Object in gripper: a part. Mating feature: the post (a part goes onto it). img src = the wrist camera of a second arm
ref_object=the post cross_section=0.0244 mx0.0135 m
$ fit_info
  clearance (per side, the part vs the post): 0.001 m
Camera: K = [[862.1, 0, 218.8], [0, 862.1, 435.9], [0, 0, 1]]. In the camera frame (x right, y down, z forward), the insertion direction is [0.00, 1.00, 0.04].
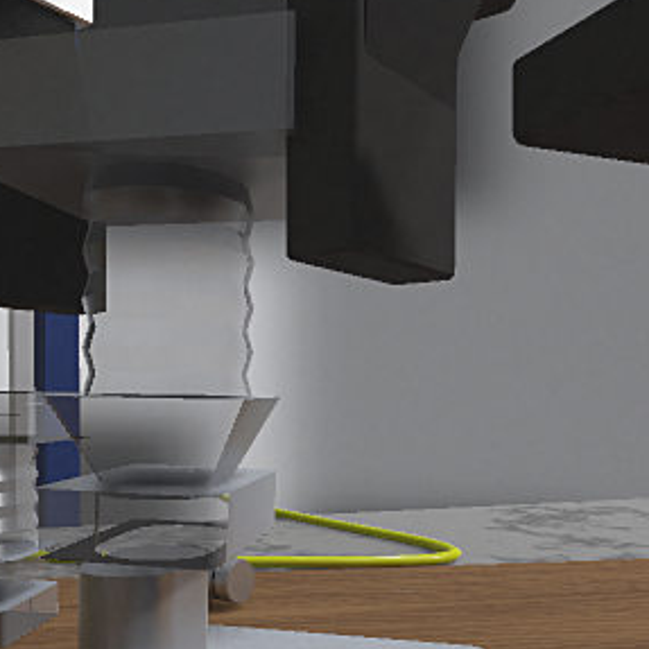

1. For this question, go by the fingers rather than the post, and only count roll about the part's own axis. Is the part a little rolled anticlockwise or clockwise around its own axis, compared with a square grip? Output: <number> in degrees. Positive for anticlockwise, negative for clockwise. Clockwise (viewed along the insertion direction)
23
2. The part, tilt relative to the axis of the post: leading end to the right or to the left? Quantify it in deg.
Left, 1°
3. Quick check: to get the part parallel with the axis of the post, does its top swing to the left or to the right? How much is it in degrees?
Left, 1°
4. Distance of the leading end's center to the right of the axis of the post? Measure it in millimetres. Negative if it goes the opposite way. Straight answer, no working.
3.1
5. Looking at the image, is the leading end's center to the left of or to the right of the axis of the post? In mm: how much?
Right, 3.1 mm
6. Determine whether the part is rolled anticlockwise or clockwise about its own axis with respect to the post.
Anticlockwise
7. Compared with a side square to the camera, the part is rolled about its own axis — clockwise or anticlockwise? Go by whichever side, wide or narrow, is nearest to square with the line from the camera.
Clockwise
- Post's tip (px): (145, 559)
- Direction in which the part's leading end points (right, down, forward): [-0.02, 1.00, 0.06]
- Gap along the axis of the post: 2.7 mm
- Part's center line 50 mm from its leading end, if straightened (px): (167, 167)
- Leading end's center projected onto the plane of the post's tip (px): (168, 560)
